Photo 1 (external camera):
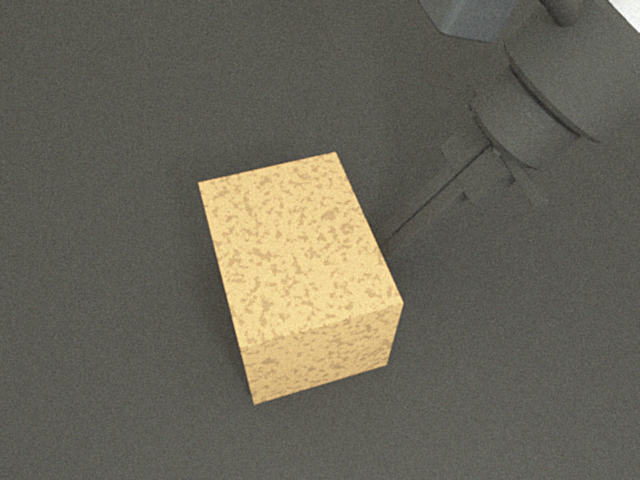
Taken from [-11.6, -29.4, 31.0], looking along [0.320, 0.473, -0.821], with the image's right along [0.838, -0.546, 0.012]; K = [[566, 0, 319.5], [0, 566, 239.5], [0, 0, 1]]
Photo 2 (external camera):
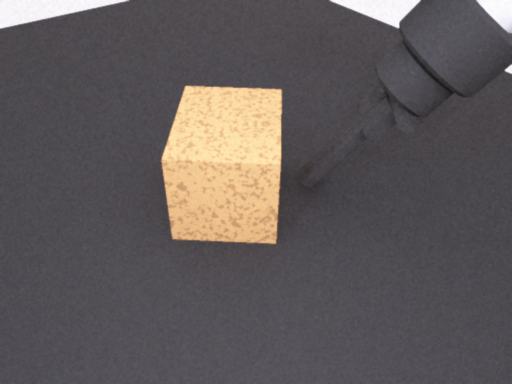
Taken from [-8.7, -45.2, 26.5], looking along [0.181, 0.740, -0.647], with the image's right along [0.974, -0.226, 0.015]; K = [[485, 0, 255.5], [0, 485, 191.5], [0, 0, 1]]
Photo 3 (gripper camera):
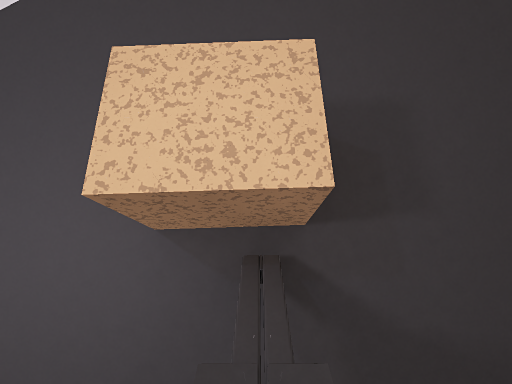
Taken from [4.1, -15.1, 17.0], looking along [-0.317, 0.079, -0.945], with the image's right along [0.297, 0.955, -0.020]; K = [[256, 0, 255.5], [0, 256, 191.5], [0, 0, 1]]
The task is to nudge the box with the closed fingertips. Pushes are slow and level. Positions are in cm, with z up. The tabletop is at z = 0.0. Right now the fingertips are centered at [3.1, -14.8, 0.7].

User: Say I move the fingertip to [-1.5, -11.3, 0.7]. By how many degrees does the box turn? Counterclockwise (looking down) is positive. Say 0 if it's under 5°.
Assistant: 27
